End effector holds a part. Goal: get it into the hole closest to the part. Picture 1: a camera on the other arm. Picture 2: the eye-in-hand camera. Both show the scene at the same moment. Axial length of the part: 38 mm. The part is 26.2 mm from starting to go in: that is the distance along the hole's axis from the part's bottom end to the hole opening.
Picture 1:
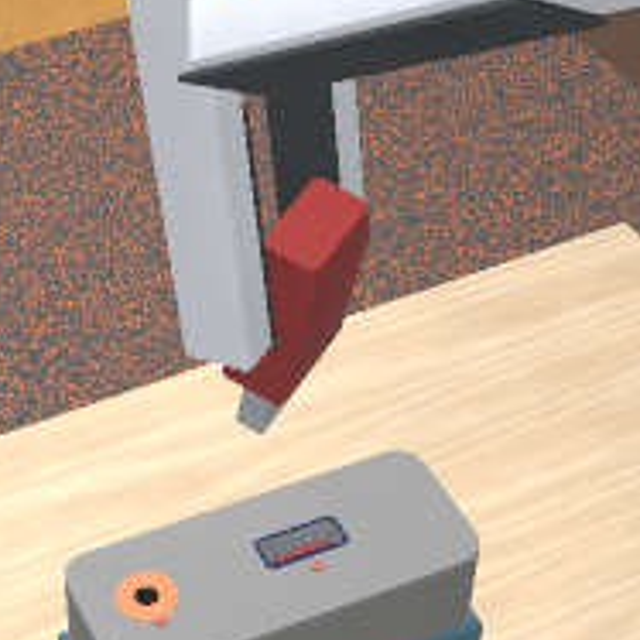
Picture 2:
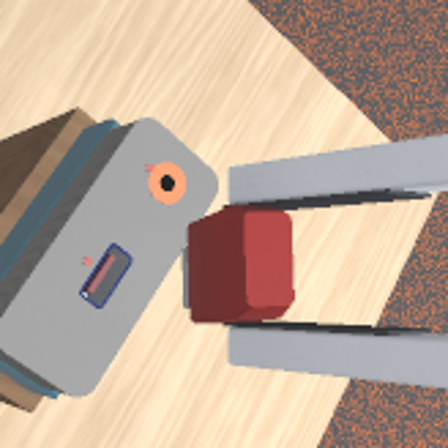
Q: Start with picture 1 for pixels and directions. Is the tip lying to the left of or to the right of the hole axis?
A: Left
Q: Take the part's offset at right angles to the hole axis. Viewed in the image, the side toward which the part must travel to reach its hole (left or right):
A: Right
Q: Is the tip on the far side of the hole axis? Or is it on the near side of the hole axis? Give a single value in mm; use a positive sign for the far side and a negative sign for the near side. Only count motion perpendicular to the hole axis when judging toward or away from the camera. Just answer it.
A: 3.5
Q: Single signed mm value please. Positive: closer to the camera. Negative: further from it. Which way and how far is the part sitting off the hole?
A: -3.5
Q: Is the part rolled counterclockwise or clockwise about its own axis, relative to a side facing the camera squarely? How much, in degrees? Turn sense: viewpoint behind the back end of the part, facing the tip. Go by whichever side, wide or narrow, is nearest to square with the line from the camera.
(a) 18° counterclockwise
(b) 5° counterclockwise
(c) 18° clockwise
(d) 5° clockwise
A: c
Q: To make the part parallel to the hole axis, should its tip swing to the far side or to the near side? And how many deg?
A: Near side, 9°
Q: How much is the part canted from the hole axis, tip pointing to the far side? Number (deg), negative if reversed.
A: 9
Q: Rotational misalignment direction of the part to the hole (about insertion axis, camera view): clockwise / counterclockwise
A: counterclockwise
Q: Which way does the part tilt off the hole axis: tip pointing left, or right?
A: Left
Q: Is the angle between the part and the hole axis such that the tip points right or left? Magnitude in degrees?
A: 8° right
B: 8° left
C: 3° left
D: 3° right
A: B
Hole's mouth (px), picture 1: (301, 542)
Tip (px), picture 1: (268, 401)
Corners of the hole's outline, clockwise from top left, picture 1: (256, 543), (330, 518), (346, 540), (271, 567)
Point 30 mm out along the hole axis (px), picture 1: (309, 401)
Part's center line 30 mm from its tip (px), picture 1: (304, 266)
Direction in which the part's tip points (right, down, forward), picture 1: [-0.15, 0.58, 0.80]
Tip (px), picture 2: (193, 278)
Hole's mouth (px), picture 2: (106, 276)
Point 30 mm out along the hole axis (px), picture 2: (171, 275)
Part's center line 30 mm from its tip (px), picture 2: (249, 263)
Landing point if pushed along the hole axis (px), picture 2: (134, 278)
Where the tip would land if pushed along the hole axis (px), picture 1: (264, 523)
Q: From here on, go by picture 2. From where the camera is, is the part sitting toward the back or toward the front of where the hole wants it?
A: back
